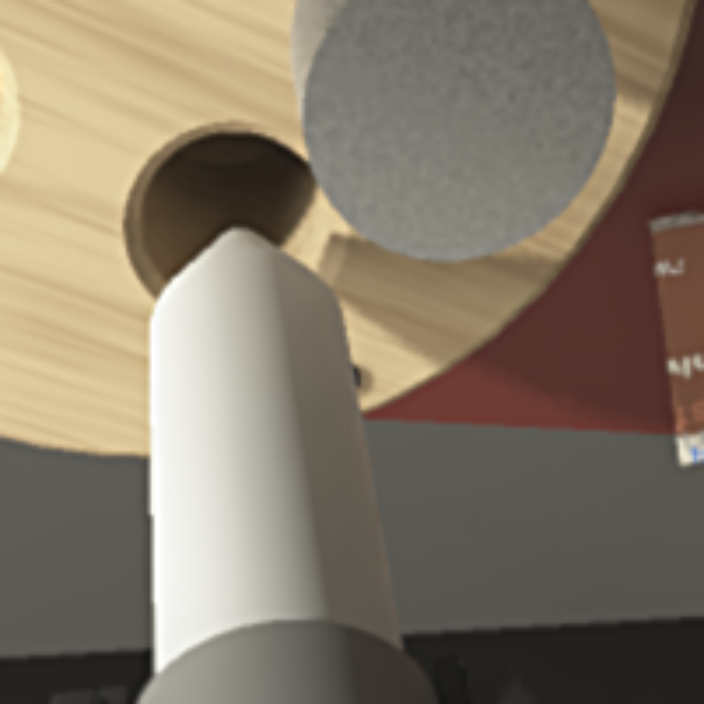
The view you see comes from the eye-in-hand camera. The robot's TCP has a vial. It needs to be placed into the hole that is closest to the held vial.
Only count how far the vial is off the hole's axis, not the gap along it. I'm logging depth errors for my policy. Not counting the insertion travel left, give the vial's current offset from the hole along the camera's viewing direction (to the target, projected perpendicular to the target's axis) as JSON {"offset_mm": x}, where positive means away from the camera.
{"offset_mm": -0.8}
